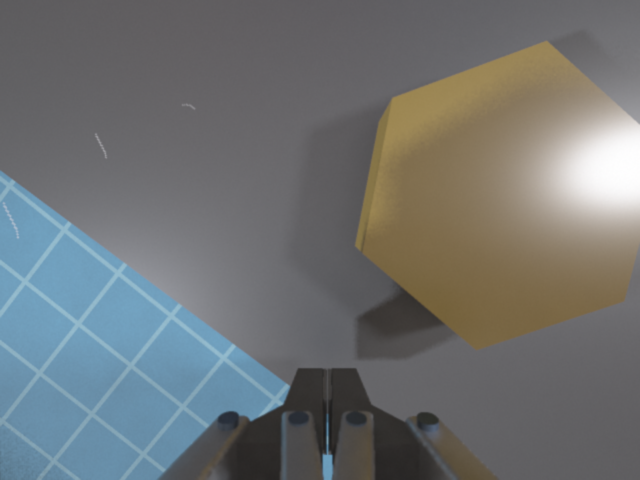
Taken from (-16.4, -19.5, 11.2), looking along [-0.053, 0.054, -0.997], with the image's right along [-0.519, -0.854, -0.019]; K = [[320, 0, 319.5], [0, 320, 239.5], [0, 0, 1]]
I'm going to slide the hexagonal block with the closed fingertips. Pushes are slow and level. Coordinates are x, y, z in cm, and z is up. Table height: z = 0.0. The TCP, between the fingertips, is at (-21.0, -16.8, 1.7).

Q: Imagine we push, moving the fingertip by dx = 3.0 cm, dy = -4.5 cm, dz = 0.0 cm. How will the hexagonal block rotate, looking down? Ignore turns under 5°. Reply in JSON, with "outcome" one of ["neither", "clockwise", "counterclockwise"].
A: {"outcome": "clockwise"}

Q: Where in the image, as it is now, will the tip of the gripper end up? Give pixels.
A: (405, 231)

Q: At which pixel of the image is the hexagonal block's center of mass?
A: (489, 203)
